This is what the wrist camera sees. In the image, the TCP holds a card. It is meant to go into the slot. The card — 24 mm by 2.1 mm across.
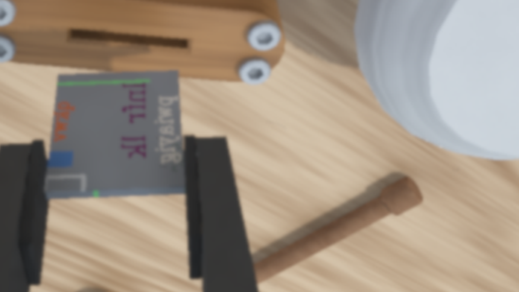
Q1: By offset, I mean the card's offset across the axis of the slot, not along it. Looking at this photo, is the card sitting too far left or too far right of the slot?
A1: It's sitting too far left.
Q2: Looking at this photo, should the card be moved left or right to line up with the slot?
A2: It should be moved right.
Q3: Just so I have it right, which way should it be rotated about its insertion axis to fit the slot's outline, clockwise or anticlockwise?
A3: Clockwise
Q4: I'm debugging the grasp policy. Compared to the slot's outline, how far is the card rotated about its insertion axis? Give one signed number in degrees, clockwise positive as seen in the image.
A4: -8.8°
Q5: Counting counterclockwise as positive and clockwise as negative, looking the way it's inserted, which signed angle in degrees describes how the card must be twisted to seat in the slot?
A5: -8.8°
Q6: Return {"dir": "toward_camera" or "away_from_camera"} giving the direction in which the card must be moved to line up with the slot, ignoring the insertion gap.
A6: {"dir": "toward_camera"}
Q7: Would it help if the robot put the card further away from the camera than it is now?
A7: No
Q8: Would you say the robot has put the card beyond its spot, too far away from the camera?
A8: Yes
